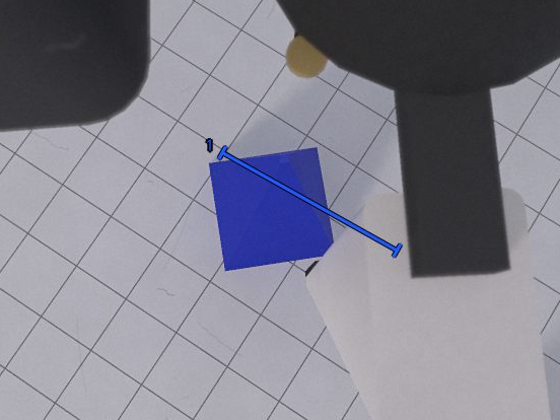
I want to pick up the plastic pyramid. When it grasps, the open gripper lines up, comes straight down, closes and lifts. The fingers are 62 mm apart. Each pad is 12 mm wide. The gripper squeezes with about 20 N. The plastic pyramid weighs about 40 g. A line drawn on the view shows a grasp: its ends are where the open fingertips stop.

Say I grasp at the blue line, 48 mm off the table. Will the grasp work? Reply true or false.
true
